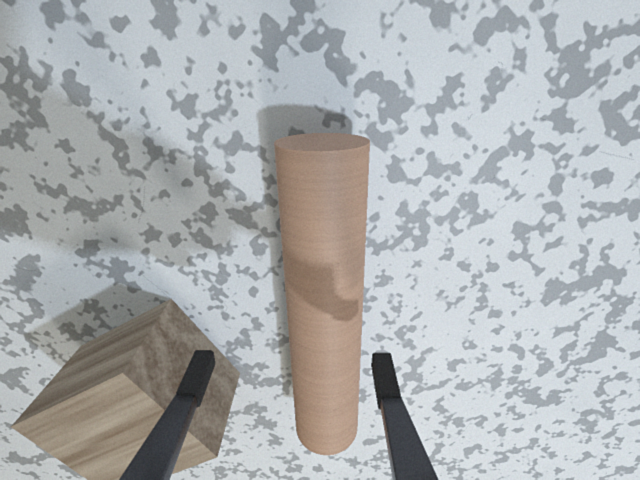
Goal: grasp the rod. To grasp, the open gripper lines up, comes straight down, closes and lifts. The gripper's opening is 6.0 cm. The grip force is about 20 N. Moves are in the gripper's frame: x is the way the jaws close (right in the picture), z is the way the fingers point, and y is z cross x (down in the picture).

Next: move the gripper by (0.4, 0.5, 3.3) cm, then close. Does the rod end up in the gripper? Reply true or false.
true
